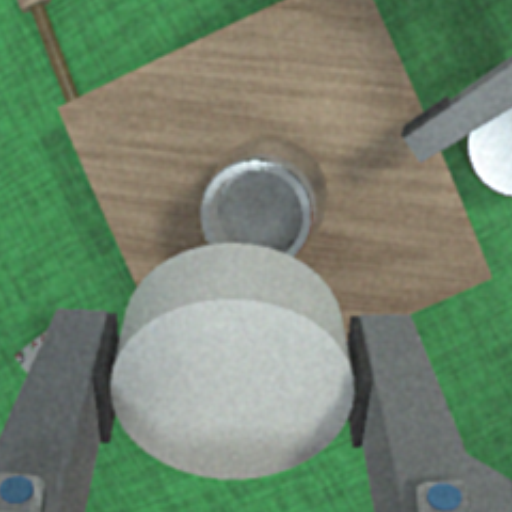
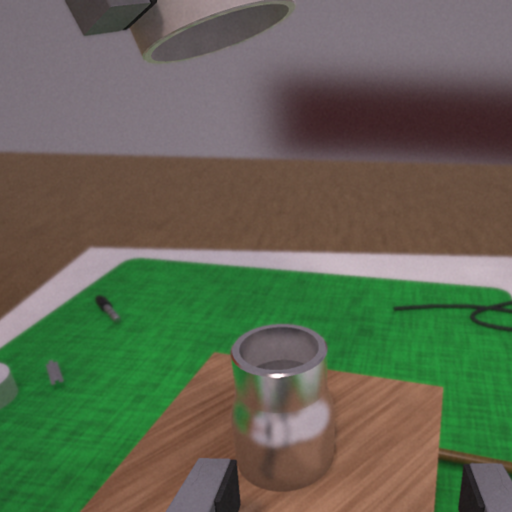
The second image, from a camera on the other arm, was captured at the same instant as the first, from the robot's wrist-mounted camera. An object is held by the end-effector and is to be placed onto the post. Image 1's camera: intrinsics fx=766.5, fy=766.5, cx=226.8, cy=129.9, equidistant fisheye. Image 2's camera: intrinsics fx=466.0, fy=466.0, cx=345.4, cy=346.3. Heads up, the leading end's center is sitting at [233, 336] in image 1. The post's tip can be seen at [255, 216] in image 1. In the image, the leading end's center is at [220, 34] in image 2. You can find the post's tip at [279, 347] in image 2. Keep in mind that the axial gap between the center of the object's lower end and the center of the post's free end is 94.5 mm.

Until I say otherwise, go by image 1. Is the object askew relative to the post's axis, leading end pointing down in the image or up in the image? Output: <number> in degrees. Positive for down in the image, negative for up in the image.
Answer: -19
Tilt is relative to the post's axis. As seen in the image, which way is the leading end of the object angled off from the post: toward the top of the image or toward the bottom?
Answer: top
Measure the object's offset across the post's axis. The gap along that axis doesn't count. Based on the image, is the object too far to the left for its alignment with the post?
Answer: No
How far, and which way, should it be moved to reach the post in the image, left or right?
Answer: 6.7 mm left
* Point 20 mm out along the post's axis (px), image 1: [247, 227]
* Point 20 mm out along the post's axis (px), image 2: [276, 297]
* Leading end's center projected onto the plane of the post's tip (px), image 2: [251, 347]
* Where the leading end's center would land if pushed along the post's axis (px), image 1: [277, 240]
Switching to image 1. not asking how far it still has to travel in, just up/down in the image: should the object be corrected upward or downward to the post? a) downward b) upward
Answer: b
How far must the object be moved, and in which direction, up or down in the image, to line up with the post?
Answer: 7.3 mm up
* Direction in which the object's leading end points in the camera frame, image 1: [0.02, -0.37, 0.93]
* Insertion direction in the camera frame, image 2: [-0.03, 0.84, 0.54]
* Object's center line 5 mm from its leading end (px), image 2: [212, 11]
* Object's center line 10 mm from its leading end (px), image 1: [232, 370]
